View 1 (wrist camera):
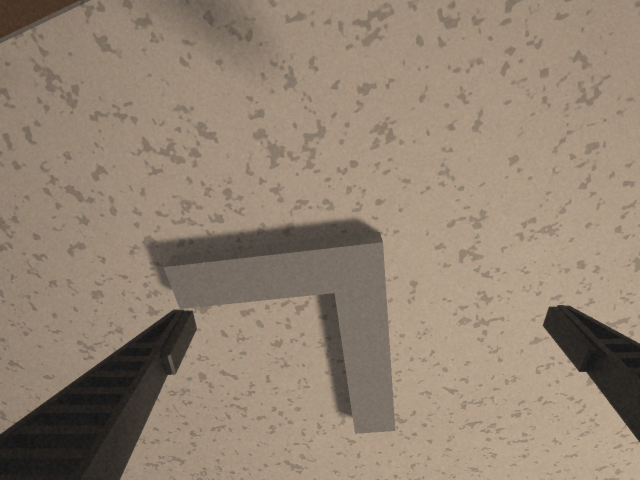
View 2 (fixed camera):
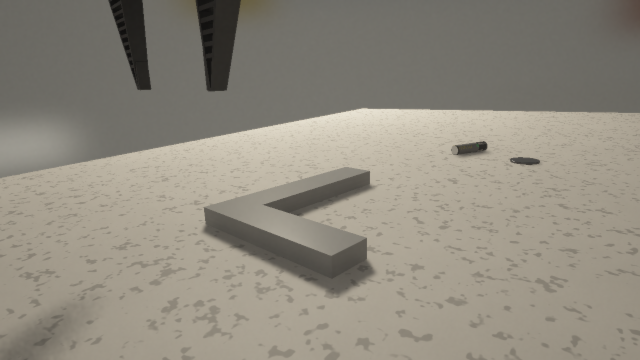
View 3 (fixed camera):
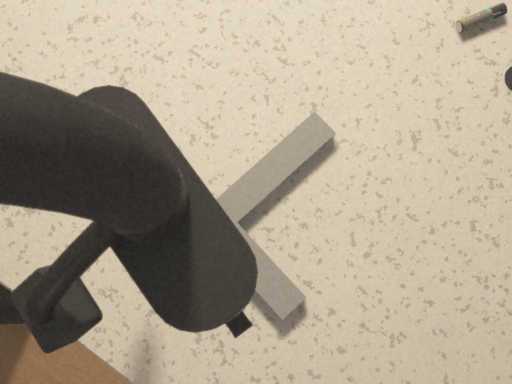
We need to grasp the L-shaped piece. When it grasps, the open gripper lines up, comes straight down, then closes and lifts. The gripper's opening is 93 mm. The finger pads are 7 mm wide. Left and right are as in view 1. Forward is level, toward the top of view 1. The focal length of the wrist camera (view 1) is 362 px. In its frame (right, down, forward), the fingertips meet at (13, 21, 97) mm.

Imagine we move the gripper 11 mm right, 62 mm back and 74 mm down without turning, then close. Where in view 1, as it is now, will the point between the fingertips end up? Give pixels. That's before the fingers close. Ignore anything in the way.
(367, 319)

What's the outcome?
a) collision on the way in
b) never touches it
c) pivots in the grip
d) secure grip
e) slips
d
